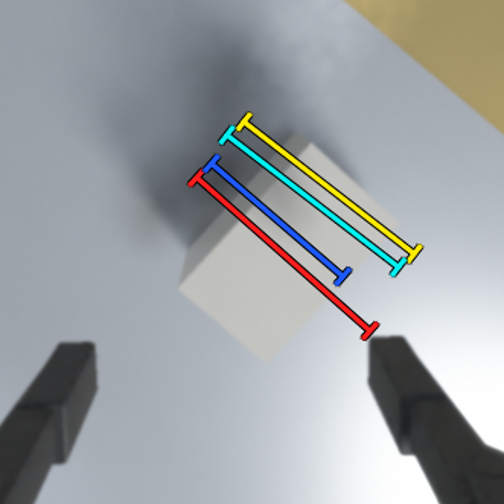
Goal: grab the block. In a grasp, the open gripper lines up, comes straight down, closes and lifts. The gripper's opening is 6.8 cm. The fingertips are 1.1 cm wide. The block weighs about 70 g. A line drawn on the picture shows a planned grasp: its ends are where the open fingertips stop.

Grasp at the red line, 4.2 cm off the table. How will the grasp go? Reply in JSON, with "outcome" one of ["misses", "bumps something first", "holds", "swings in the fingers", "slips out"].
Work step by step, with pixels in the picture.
Open fingertips: (196, 177) and (369, 330)
Way in: clear.
Between the pads: nothing. They close 0.4 cm short of it.
Answer: {"outcome": "misses"}
